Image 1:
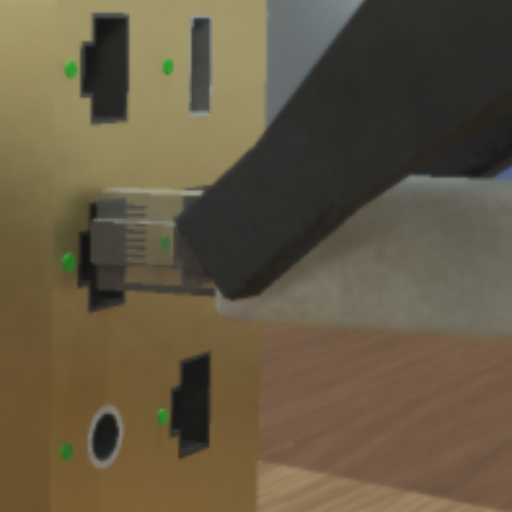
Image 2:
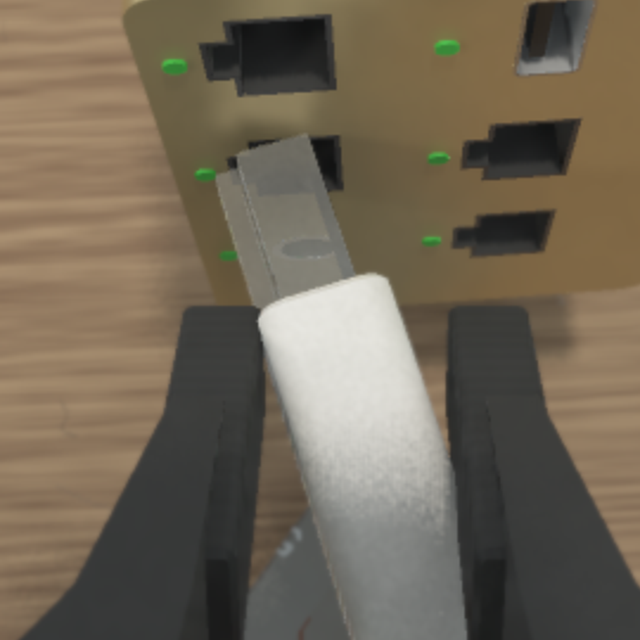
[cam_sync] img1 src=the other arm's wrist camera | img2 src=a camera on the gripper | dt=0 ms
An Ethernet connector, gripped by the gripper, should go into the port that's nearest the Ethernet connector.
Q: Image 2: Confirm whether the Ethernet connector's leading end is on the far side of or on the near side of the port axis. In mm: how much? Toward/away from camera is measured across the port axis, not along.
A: 2 mm to the near side
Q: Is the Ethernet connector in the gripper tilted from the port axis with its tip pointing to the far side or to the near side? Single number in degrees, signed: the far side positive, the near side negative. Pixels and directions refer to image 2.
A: +1
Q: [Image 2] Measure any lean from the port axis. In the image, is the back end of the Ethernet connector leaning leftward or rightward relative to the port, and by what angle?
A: Rightward, 14°
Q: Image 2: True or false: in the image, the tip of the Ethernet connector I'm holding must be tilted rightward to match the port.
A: True
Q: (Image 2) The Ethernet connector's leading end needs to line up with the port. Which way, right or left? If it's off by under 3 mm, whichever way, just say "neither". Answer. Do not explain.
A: neither
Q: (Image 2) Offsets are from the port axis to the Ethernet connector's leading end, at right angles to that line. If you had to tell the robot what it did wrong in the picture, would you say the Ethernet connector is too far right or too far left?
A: I'd say it's too far left.
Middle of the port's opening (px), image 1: [107, 254]
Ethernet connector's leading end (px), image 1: [105, 237]
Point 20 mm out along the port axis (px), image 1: [256, 271]
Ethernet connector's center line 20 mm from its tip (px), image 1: [271, 246]
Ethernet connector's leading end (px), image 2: [274, 167]
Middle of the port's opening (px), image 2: [297, 166]
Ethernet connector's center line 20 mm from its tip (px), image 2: [339, 368]
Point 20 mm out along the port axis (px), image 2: [309, 374]
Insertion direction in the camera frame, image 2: [-0.07, -0.91, 0.40]
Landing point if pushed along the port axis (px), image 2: [274, 158]
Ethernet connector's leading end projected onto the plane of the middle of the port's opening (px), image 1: [98, 236]
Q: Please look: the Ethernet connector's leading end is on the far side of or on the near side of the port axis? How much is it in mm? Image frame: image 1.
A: 2 mm to the near side
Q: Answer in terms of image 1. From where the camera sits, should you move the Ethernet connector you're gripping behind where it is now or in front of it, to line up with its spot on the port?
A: Behind
